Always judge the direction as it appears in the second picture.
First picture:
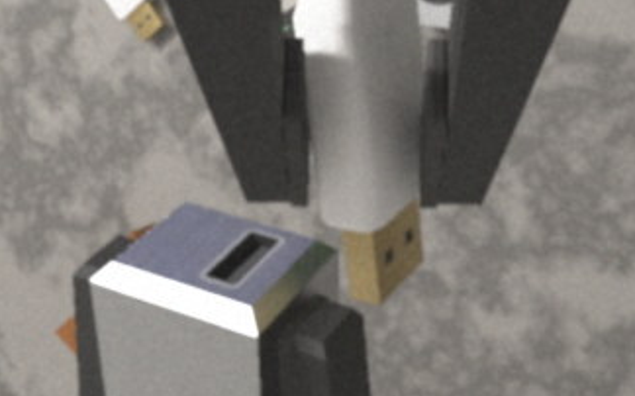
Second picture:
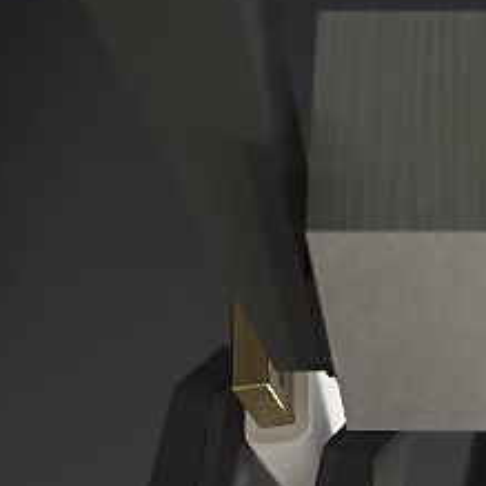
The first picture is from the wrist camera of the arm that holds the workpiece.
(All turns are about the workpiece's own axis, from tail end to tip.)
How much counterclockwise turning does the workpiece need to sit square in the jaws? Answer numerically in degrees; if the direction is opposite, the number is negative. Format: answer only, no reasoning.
-31

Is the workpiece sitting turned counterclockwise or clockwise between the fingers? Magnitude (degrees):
31 degrees counterclockwise
